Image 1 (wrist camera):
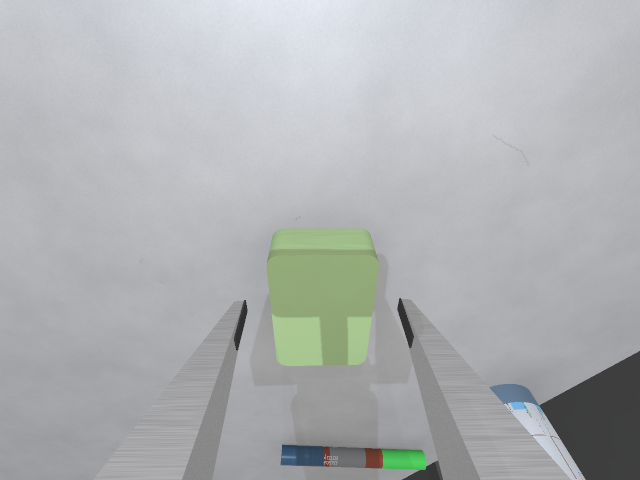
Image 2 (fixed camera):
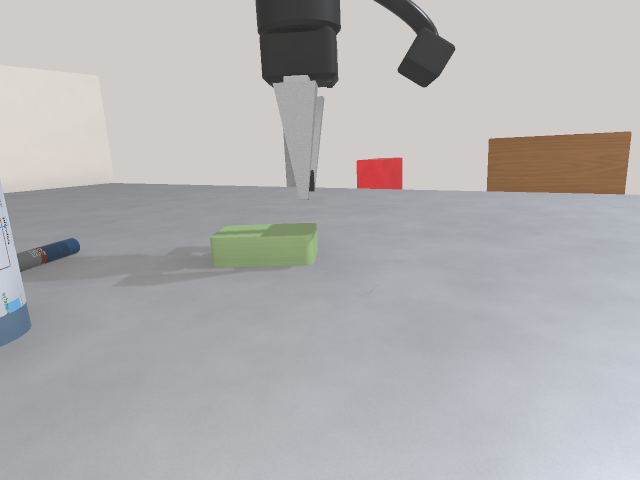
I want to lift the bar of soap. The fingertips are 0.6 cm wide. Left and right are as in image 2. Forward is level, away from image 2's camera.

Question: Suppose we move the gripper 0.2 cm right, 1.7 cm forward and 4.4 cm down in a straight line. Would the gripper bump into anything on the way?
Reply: Yes.
